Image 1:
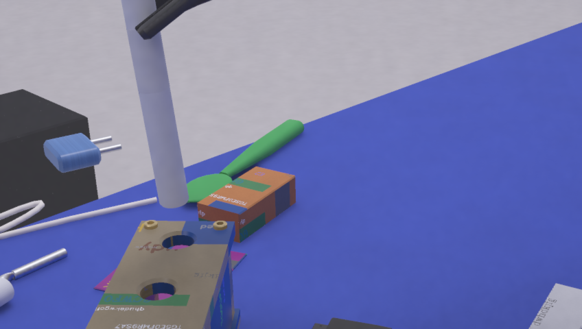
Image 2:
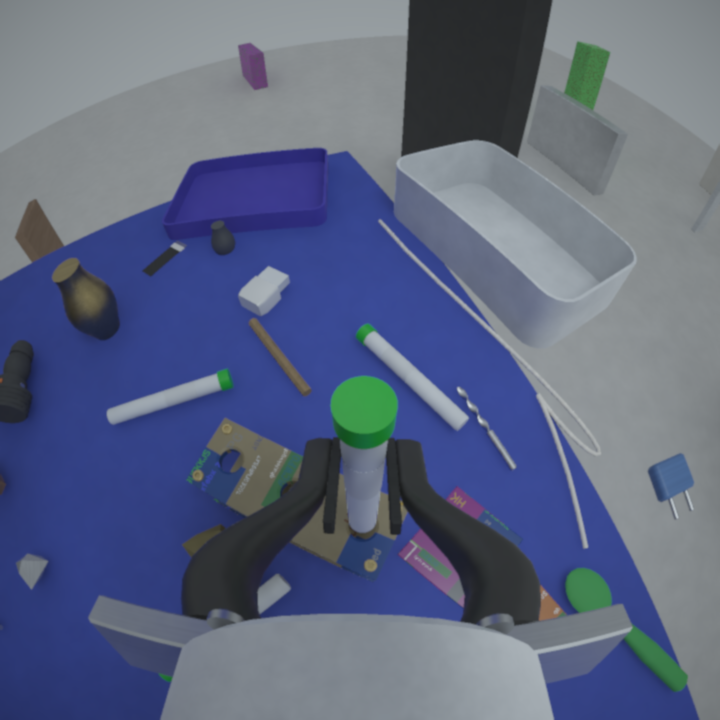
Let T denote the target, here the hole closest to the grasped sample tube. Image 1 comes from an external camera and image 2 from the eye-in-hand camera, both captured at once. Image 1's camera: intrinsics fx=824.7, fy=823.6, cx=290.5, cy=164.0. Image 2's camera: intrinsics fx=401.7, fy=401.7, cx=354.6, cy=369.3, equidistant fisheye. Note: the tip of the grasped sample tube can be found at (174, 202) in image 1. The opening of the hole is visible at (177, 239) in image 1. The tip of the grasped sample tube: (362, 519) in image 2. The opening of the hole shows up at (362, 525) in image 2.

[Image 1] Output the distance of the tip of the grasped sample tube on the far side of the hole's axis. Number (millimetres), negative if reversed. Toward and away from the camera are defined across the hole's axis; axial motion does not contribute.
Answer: 0.0

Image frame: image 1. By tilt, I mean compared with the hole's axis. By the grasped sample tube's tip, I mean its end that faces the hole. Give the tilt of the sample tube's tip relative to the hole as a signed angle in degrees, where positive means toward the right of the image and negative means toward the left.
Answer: +4°

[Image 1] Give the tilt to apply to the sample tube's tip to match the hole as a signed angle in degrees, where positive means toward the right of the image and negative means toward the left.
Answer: -4°
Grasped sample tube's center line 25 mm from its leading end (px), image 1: (164, 146)
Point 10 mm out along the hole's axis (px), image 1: (175, 218)
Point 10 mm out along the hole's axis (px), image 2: (362, 522)
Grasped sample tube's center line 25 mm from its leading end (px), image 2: (362, 504)
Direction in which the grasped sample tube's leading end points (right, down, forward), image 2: [0.01, 0.59, 0.81]
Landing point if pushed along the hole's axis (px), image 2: (362, 526)
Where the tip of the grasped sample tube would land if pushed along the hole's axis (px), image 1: (178, 239)

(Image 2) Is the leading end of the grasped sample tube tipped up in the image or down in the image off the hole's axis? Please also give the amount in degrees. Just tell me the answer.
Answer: 4° down

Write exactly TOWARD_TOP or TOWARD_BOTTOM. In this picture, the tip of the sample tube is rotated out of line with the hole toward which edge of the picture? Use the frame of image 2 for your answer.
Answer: TOWARD_BOTTOM
